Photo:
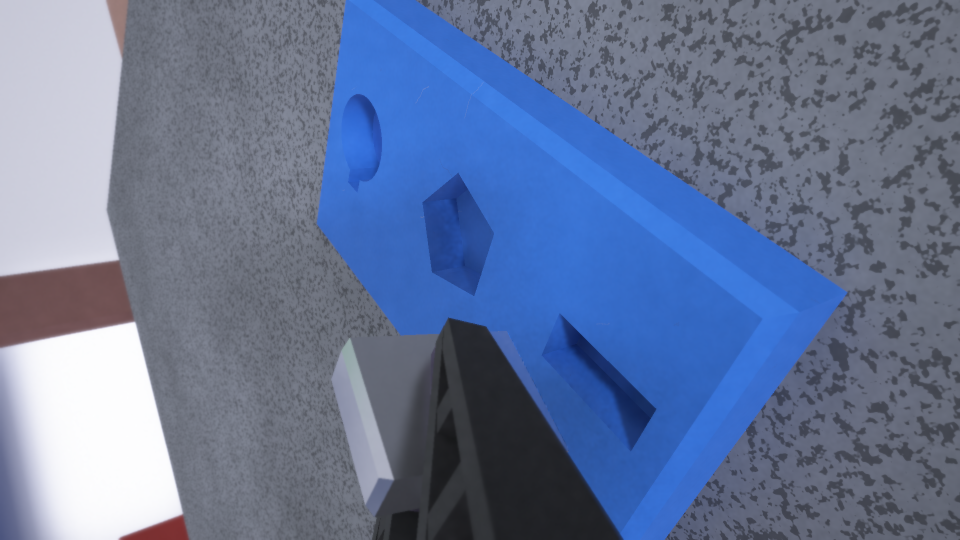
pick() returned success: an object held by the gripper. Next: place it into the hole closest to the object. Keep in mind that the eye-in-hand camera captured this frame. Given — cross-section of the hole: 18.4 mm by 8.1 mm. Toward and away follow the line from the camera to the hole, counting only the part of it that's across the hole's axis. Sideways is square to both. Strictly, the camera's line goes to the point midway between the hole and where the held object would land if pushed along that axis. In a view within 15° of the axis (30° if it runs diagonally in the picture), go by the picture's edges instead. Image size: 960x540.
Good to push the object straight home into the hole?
Not yet. Tilt the object's back end 12 deg down in the image, pivoting on its leading end. Roll it 7 deg counterclockwise, as seen from its back end. Shift the object 1 mm away from the camera. Then slide it straight in.
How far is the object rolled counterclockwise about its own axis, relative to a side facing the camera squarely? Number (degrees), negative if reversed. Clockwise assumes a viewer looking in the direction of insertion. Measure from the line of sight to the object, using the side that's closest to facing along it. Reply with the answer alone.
33
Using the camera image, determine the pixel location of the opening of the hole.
(593, 379)
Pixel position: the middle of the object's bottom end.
(530, 403)
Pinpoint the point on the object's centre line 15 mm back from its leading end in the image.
(415, 416)
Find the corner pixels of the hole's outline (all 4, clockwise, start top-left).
(559, 313), (656, 409), (630, 451), (541, 355)
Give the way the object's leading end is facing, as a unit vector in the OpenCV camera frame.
[0.86, 0.01, 0.51]
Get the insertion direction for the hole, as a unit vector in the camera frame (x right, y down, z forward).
[0.79, -0.16, 0.59]
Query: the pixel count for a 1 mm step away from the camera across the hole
5.2
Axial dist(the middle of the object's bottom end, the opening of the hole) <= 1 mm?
No
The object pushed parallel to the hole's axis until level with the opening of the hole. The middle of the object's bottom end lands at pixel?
(598, 377)
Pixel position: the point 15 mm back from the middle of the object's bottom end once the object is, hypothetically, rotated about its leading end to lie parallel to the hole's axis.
(424, 444)
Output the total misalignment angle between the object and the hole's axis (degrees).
12
